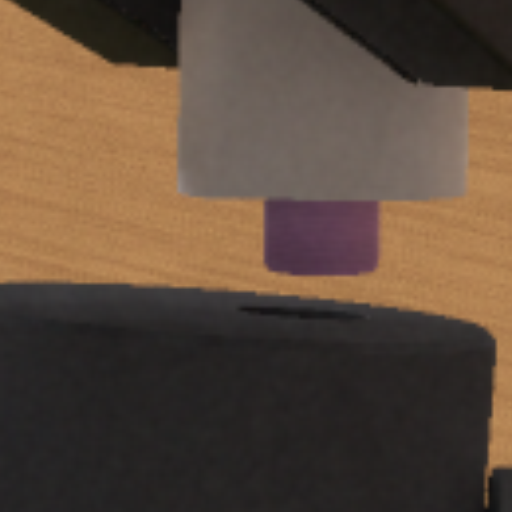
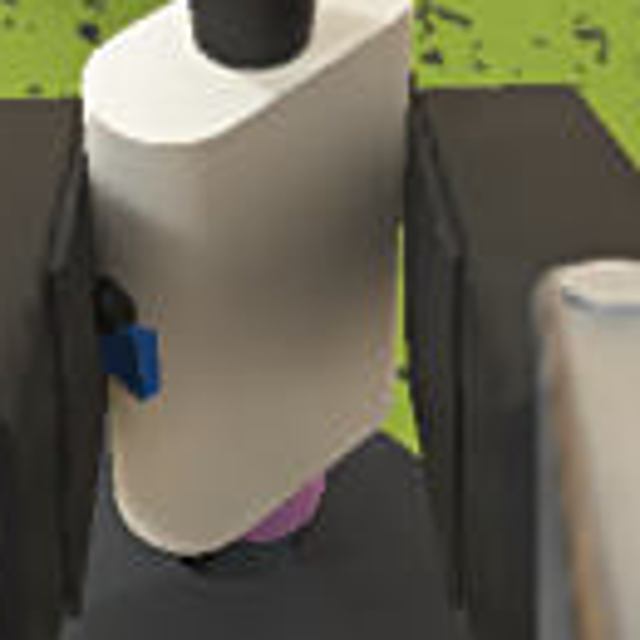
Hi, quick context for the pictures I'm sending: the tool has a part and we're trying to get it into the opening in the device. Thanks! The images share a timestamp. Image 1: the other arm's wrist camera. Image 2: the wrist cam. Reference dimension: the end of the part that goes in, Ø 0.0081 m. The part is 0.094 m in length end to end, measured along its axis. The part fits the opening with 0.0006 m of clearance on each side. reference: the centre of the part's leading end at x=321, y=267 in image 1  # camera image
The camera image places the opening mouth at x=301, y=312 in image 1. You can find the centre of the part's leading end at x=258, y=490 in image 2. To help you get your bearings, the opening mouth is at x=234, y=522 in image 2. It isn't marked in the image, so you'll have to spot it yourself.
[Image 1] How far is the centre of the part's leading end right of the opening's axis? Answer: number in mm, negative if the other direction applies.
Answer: 1.1
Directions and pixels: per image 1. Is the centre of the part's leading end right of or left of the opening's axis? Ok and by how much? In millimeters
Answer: 1.1 mm right
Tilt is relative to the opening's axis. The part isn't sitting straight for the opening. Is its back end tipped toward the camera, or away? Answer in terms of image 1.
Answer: Toward
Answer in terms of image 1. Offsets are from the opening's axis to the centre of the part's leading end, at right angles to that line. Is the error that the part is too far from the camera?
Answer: No
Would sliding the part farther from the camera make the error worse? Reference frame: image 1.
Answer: No
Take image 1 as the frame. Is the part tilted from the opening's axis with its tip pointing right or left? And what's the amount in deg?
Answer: 4° right
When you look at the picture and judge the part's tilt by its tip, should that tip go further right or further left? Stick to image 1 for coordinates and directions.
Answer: The tip should go further left.
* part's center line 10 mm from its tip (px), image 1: x=324, y=125
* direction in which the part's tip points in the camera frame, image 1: [-0.02, 1.00, -0.01]
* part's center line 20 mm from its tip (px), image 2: x=255, y=281
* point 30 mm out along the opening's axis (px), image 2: x=223, y=163
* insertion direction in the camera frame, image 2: [0.02, 0.85, 0.53]
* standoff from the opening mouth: 3.3 mm
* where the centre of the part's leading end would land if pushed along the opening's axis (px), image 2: x=259, y=525
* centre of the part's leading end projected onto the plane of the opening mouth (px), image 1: x=317, y=315
